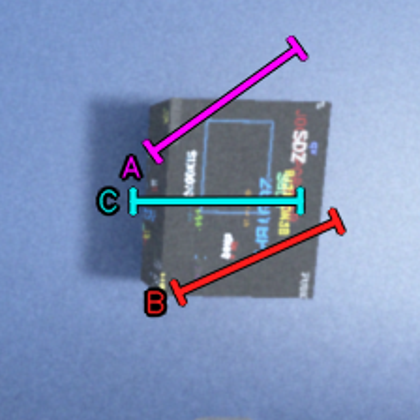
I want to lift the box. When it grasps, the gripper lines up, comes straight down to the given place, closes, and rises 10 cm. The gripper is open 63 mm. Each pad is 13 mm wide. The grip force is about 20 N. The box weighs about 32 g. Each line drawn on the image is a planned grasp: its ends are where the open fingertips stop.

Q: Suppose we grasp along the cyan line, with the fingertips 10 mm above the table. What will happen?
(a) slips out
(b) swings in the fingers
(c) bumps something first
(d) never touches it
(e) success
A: e
